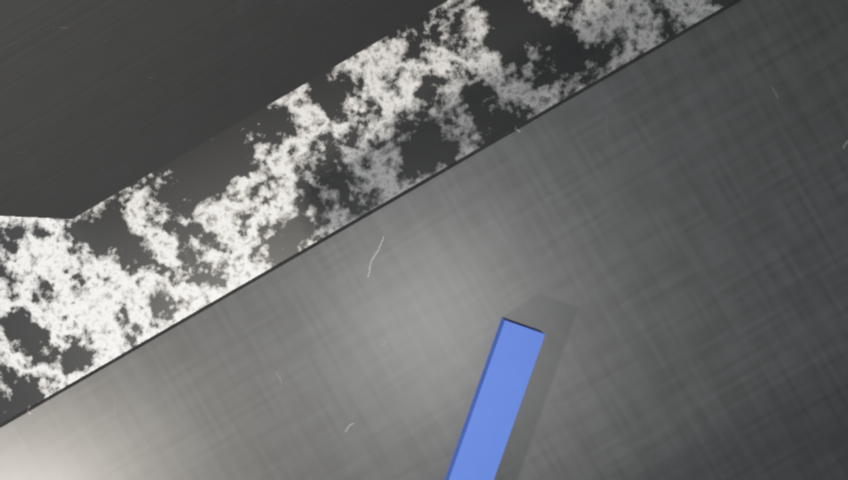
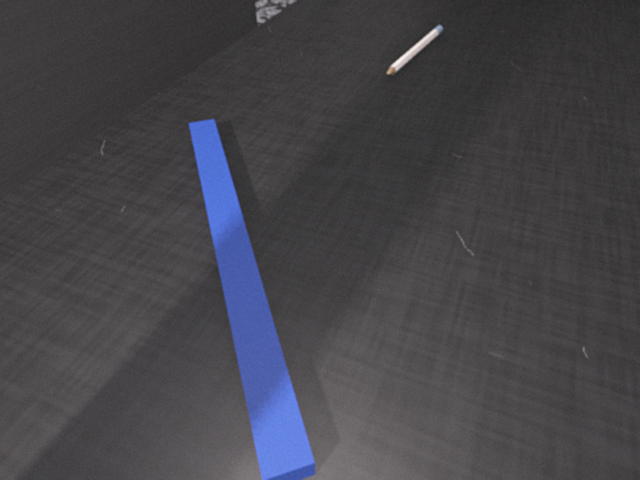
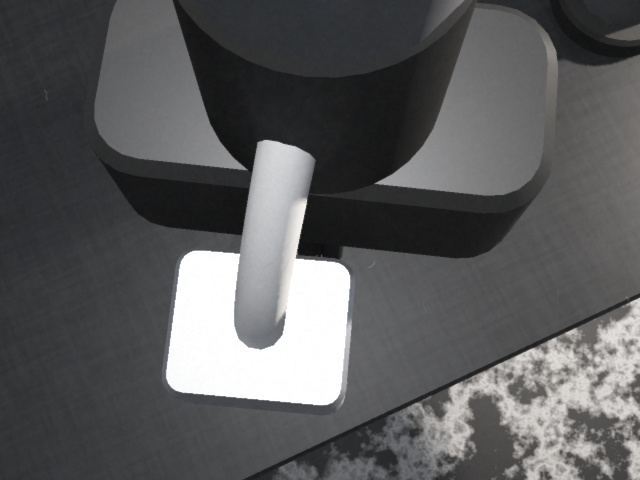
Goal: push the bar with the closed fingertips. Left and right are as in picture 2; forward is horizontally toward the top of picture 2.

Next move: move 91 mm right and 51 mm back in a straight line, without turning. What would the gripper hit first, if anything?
Nothing
